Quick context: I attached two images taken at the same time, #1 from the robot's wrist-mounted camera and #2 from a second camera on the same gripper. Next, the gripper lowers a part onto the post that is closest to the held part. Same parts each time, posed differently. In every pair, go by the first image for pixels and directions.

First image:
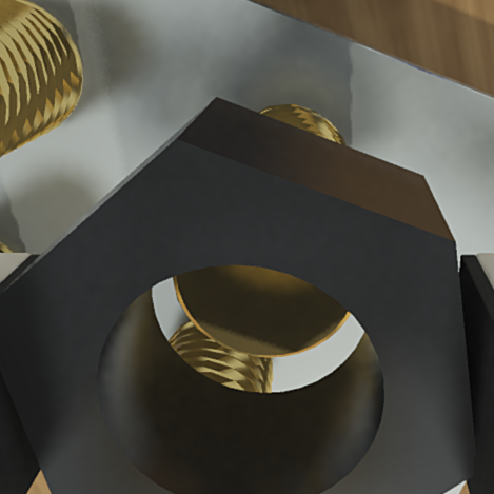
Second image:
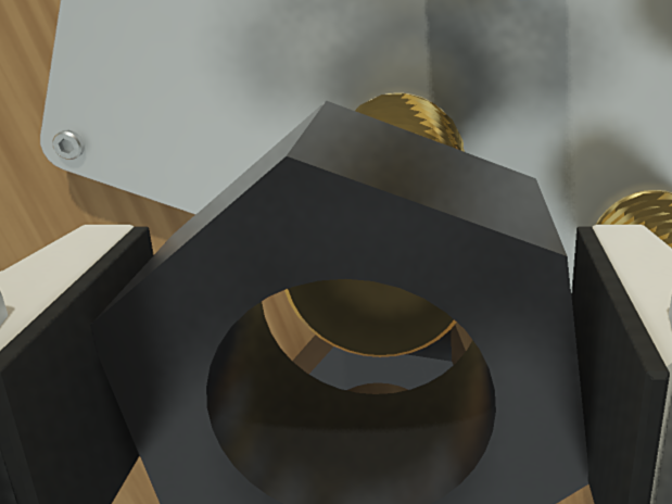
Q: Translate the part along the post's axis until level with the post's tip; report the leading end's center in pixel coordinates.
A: (266, 276)
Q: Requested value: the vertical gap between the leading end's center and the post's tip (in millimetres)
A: 6.6 mm

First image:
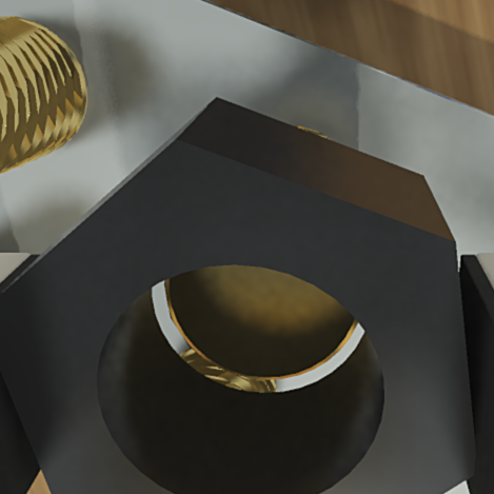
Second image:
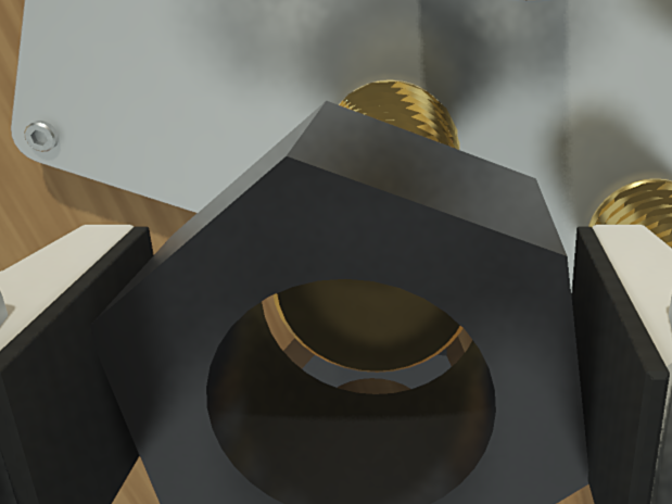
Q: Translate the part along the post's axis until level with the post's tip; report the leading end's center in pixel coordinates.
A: (264, 292)
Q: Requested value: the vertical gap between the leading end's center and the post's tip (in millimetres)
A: 2.1 mm

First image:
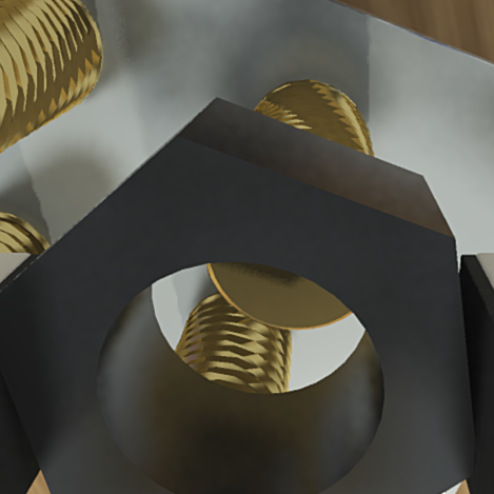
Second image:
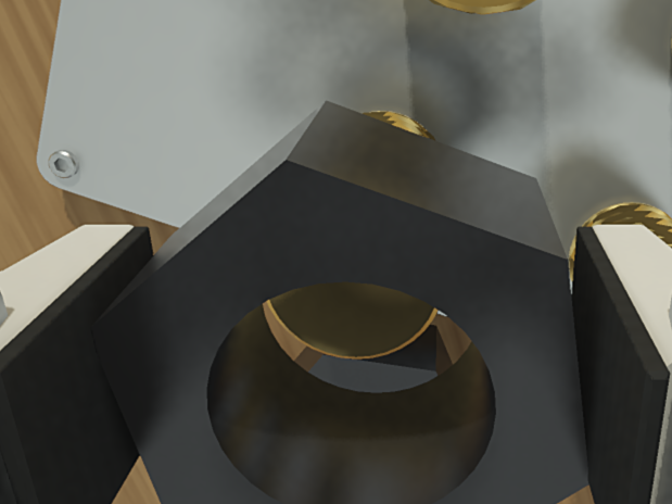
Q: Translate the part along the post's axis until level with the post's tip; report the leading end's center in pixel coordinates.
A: (268, 263)
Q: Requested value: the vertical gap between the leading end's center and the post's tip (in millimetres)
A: 9.9 mm

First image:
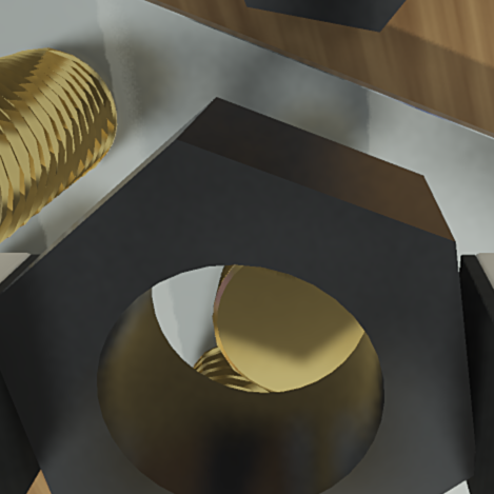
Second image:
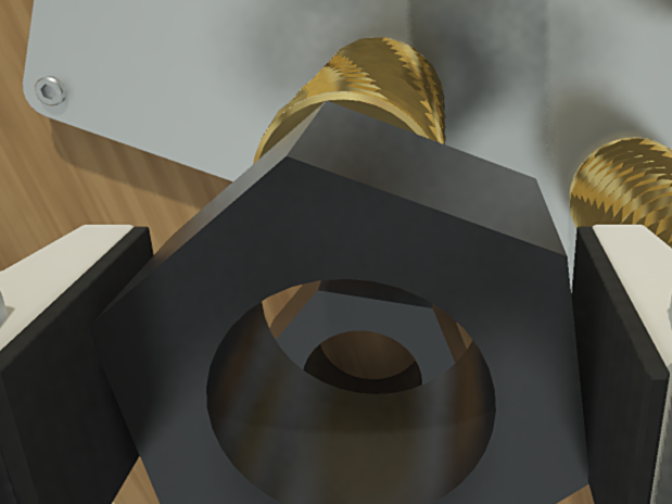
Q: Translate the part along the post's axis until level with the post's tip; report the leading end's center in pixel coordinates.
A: (269, 261)
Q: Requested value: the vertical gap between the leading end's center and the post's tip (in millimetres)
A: 11.5 mm
